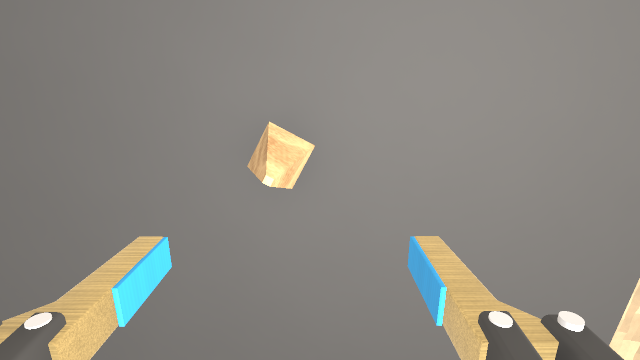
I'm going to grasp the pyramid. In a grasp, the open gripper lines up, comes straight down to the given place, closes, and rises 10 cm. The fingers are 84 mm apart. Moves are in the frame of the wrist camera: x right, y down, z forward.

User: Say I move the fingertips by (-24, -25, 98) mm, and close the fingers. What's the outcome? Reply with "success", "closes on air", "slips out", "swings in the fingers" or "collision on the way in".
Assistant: success

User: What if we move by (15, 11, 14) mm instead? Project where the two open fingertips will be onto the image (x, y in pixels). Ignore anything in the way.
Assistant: (224, 273) and (437, 272)

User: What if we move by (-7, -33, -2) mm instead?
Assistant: (148, 157) and (390, 157)

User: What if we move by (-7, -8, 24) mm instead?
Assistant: (178, 220) and (376, 220)

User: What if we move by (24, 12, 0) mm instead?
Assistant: (239, 285) and (477, 284)

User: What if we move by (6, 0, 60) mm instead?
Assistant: (232, 227) and (390, 227)

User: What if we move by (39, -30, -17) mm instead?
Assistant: (273, 164) and (551, 164)

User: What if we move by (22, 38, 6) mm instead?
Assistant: (236, 352) and (463, 351)

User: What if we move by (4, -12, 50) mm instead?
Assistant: (223, 206) and (389, 205)
